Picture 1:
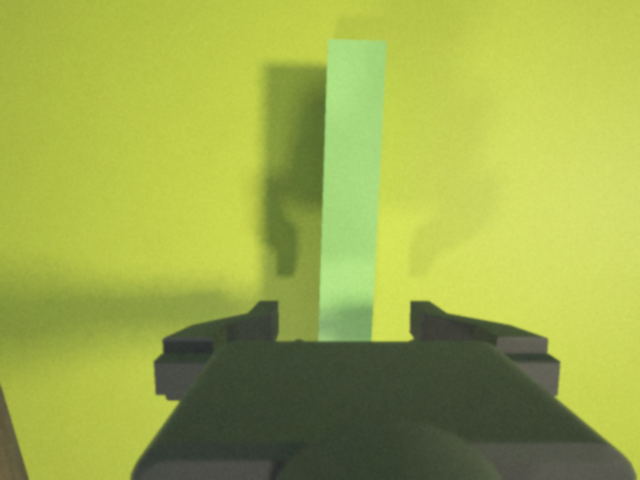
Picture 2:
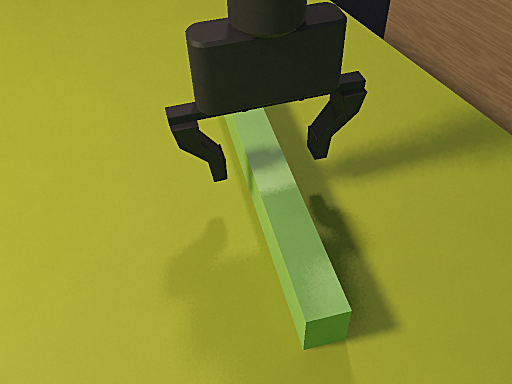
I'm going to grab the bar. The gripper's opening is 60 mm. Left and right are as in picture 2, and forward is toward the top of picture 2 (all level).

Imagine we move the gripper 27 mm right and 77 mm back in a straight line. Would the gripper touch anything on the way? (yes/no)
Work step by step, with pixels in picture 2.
Path of the gripper's tip: (268, 162) to (318, 255)
Height above the table: 30 mm to 30 mm
Nothing is in the way.
Answer: no
